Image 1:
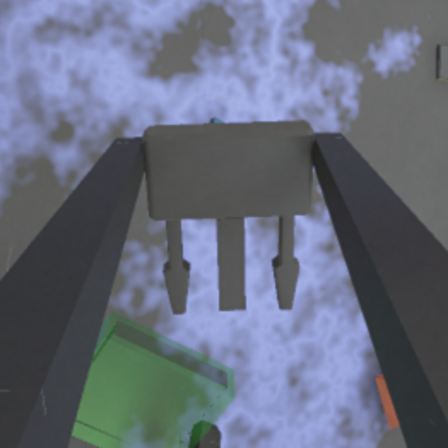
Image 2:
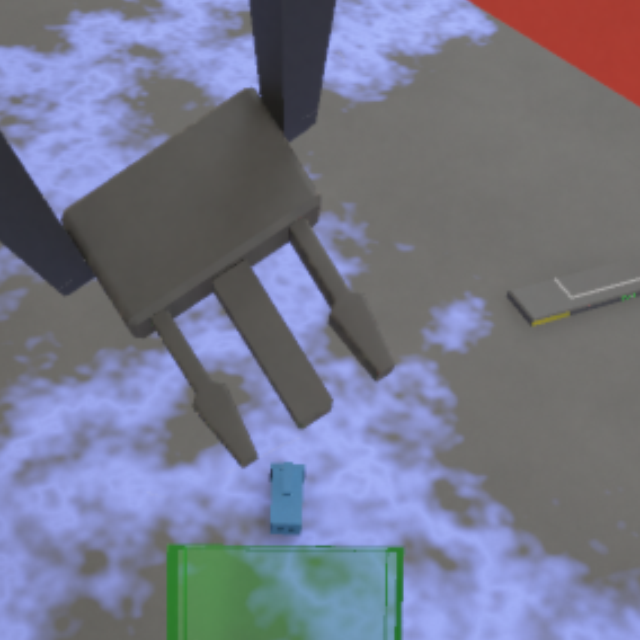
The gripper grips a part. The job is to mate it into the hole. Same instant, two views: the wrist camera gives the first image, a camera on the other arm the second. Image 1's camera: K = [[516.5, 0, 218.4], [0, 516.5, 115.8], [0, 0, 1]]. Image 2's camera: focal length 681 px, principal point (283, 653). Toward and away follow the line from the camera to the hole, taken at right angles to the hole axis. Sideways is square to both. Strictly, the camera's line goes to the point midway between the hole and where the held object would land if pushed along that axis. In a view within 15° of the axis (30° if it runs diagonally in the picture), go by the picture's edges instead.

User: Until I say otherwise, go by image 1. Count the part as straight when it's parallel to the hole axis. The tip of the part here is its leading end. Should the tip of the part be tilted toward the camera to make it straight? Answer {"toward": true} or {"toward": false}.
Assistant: {"toward": true}

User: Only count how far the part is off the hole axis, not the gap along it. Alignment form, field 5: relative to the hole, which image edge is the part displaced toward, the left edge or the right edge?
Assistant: Right edge

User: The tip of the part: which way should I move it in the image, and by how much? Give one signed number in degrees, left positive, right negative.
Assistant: 30°
